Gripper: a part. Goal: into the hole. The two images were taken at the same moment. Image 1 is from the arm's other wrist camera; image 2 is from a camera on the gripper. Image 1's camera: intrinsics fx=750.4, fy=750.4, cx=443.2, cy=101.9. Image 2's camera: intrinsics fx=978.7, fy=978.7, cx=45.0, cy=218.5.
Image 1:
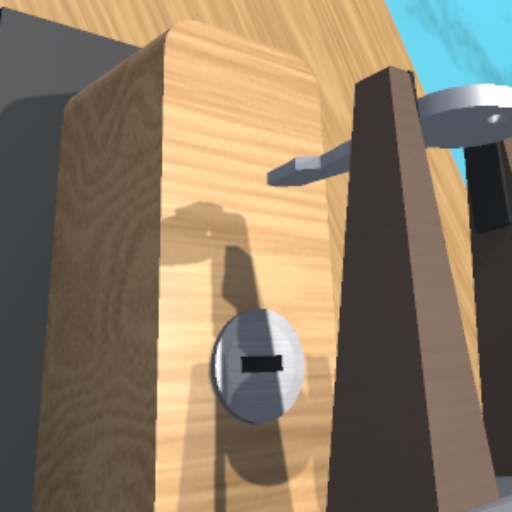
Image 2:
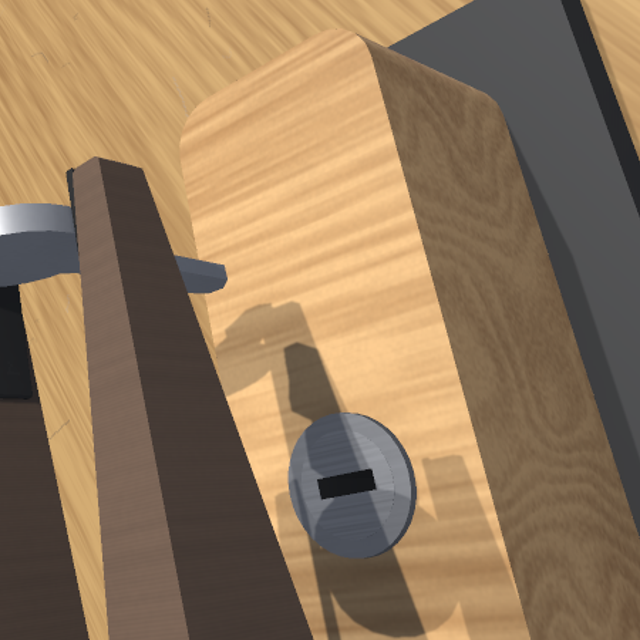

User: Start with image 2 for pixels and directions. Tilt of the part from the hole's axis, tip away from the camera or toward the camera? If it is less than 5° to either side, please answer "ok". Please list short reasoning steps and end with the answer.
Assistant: Tip at [214, 283]
30 mm back along its center line: [69, 258]
If it were straight, that would be at [50, 257]
The difference has a component of 18.5 px toward the camera
At about 5.39 px/mm, that's 18.5 / 5.39 = 3.4 mm
Its rear end leans asin(3.4 / 30) = 7° that way, so its tip points away from the camera
Answer: Away
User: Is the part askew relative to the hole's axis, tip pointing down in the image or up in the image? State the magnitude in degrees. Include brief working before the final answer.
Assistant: Tip at [214, 283]
30 mm back along its center line: [69, 258]
If it were straight, that would be at [50, 257]
The difference has a component of 1.9 px down in the image
At about 8.3 px/mm, that's 1.9 / 8.3 = 0.2 mm
Its rear end leans asin(0.2 / 30) = 0° that way
Answer: 0°
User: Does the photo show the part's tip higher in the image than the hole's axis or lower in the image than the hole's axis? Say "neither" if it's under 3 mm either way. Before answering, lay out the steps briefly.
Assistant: Tip at [214, 283], hole at [346, 484]
Gap along the axis ≈ 12.0 mm
Pushed straight in, it lands at [268, 292]
Its miss has a component of 185.5 px up in the image
Scale that way ≈ 7.21 px/mm
Offset = 185.5 / 7.21 = 25.7 mm
Answer: Higher
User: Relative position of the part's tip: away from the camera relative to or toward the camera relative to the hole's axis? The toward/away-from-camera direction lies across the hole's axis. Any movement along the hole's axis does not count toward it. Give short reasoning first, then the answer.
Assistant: Image 2: tip at [214, 283], hole at [346, 484]
Image 1: tip at [272, 180], hole at [262, 364]
Let g be the gap along the axis, d the offset away from image 2's camera, and s the offset downward in image 2
s ≈ -25.7 mm
In image 2 it looks 14.6 mm out along the axis: 0.56 g + 0.82 d + 0.14 s = 14.6
In image 1 it looks 6.0 mm out along the axis: 0.62 g - 0.71 d - 0.34 s = 6.0
Solving: g = 11.8 mm, d = 14.1 mm
Answer: Away
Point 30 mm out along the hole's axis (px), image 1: [387, 334]
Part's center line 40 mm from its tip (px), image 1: [468, 118]
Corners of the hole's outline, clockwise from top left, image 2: [317, 479], [372, 468], [376, 489], [321, 499]
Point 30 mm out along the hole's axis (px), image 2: [193, 489]
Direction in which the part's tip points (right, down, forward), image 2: [0.69, 0.15, 0.71]
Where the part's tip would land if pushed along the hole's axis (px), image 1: [230, 198]
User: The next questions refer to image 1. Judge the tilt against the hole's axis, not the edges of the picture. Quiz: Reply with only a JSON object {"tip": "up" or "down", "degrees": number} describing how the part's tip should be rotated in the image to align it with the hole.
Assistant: {"tip": "down", "degrees": 4}
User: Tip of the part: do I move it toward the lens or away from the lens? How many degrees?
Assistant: Away from the lens, 5°
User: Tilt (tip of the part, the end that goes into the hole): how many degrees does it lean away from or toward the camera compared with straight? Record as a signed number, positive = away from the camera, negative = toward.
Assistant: -5°
